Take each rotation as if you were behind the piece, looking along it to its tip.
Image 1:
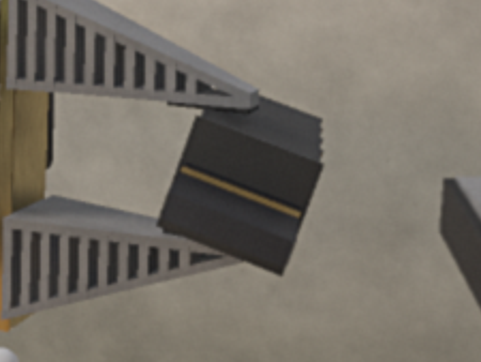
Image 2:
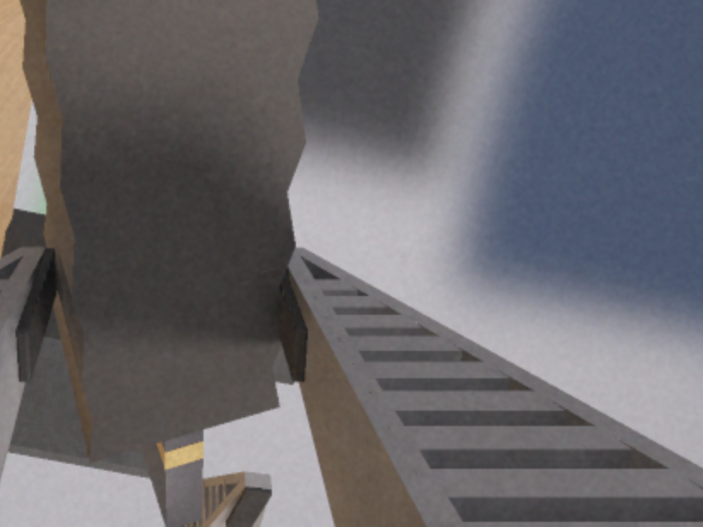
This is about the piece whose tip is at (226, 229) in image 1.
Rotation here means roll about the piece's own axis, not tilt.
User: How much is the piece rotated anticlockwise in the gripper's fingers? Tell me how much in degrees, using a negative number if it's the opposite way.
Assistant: 17.3
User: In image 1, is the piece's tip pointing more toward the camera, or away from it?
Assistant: Toward
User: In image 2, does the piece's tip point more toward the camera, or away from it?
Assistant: Away
